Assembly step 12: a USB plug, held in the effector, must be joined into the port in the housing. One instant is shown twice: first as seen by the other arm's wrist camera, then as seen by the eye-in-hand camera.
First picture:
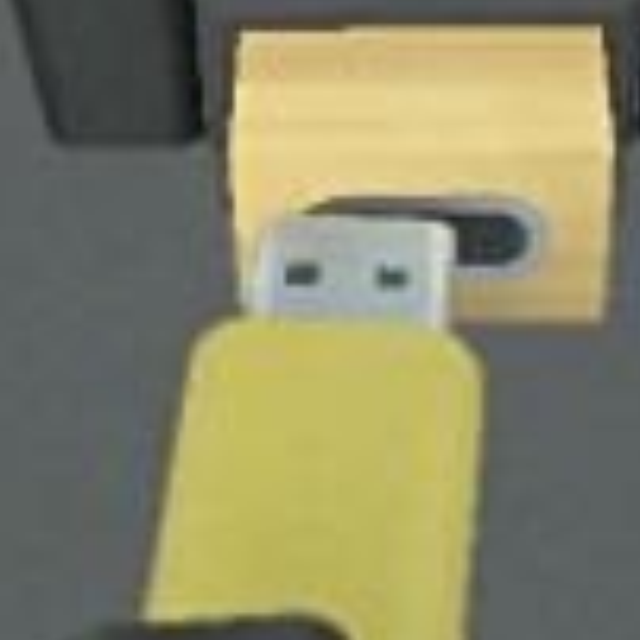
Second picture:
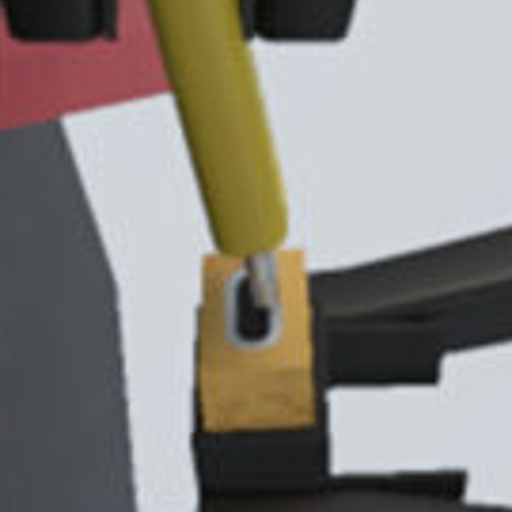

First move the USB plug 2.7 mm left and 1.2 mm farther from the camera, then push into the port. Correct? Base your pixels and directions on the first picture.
No. That move goes the wrong way. Tilt the USB plug's tail end 5° right and 8° closer to the camera, pivoting on its tip. Shift the USB plug 2.7 mm right and 1.2 mm farther from the camera. Then slide it straight in.

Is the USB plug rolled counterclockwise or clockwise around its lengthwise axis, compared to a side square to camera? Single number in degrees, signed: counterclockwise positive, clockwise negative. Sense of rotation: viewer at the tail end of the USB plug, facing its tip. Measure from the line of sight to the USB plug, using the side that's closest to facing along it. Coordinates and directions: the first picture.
+8
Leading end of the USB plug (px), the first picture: (358, 232)
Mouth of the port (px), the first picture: (422, 239)
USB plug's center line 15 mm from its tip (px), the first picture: (316, 541)
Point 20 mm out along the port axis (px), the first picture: (425, 621)
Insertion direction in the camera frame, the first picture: [-0.01, -0.61, 0.79]
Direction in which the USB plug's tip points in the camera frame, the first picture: [0.08, -0.71, 0.70]
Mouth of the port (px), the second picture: (253, 307)
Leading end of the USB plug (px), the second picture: (266, 280)
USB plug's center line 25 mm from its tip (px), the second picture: (207, 49)
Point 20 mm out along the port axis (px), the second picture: (236, 136)
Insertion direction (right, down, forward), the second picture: [0.11, 0.86, 0.50]
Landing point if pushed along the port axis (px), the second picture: (267, 286)
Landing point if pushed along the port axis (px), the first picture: (358, 217)
